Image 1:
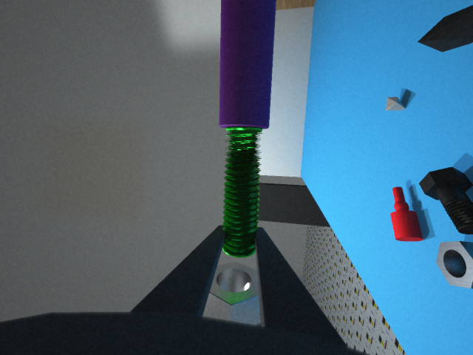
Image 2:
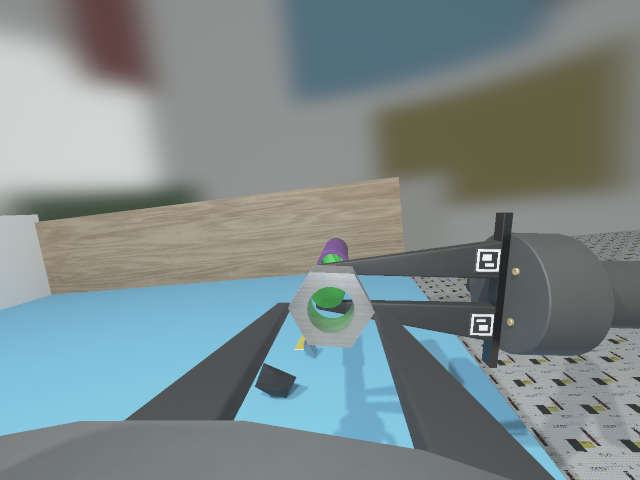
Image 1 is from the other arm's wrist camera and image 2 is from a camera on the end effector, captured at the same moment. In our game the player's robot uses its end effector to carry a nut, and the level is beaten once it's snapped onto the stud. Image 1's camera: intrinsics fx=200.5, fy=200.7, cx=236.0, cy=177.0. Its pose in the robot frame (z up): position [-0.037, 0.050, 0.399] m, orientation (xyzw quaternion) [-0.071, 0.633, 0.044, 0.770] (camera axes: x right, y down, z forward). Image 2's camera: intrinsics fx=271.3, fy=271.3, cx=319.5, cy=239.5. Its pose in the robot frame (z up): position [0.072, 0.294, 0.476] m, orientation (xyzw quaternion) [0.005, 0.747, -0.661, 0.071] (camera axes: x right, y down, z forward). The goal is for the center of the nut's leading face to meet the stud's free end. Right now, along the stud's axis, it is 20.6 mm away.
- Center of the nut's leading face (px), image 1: (234, 279)
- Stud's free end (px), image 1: (239, 248)
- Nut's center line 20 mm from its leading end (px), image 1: (232, 305)
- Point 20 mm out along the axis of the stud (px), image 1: (238, 275)
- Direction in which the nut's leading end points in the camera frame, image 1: [0.06, -0.99, -0.16]
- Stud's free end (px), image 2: (327, 291)
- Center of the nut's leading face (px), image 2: (332, 298)
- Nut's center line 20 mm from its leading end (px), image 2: (330, 309)
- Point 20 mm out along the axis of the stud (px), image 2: (325, 302)
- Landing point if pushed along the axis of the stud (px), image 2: (333, 287)
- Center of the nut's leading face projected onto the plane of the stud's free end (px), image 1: (234, 251)
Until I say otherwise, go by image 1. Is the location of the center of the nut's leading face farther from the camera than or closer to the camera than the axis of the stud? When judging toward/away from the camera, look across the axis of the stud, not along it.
Closer
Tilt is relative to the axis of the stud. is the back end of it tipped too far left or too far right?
left
